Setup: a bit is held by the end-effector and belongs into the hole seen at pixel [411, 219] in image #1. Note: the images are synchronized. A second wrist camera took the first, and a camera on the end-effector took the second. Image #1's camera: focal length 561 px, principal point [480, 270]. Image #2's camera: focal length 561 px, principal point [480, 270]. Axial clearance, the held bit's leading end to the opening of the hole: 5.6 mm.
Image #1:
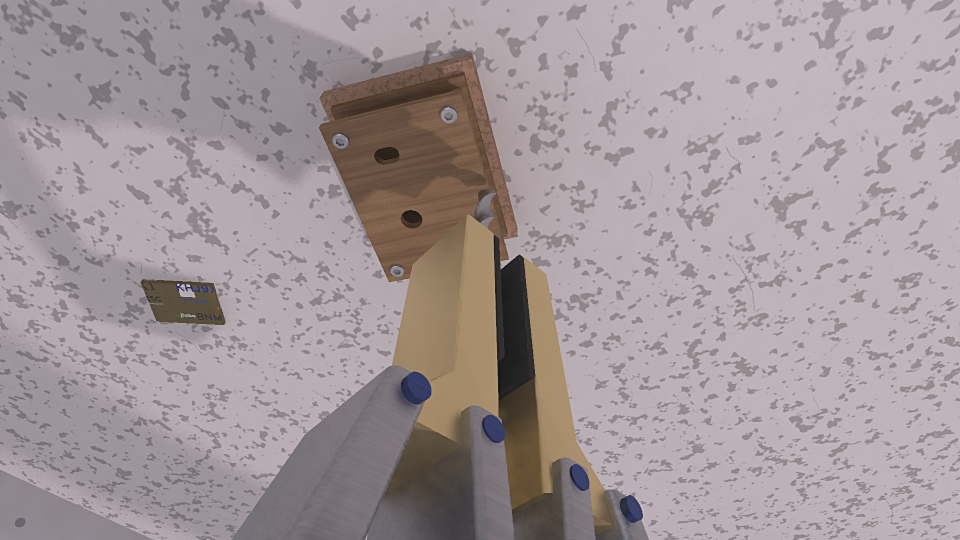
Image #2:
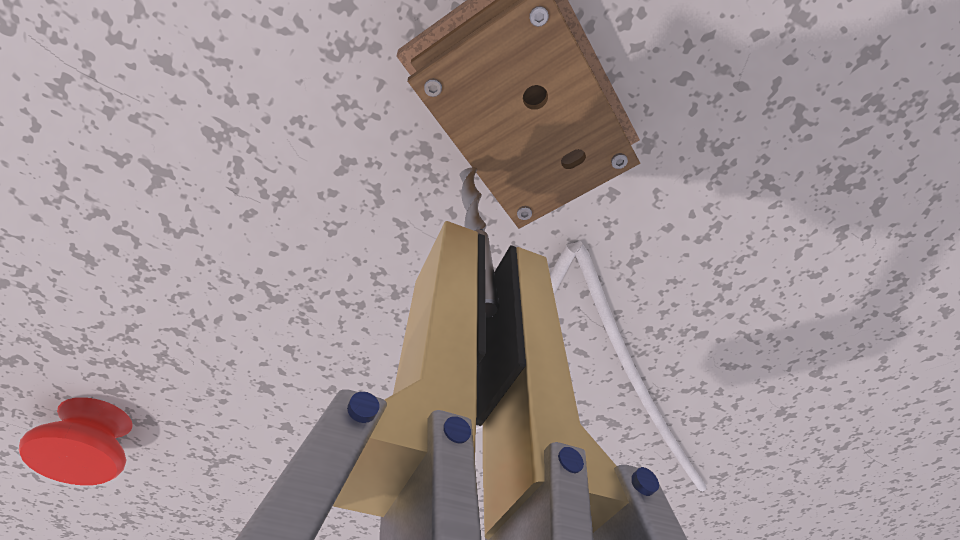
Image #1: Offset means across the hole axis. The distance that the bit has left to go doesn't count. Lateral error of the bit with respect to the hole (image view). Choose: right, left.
Right
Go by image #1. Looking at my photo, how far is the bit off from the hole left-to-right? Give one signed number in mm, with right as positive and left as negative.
+24 mm
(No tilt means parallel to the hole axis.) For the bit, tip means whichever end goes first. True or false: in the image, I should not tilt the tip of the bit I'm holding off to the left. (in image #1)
False
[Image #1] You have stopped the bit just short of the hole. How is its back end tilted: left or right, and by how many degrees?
Left, 3°
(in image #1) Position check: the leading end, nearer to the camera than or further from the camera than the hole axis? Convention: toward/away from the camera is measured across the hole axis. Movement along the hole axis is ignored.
nearer
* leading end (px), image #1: [487, 193]
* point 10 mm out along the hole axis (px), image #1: [408, 235]
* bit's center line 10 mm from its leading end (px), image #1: [485, 208]
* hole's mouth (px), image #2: [535, 97]
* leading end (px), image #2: [468, 171]
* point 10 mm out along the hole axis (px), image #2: [539, 111]
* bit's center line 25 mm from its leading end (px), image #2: [474, 217]
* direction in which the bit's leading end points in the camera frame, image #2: [-0.08, -0.65, 0.76]
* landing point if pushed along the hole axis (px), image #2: [468, 163]
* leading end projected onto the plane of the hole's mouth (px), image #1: [487, 184]
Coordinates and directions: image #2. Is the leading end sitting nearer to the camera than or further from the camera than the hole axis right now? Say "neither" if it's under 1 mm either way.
further
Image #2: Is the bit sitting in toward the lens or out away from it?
out
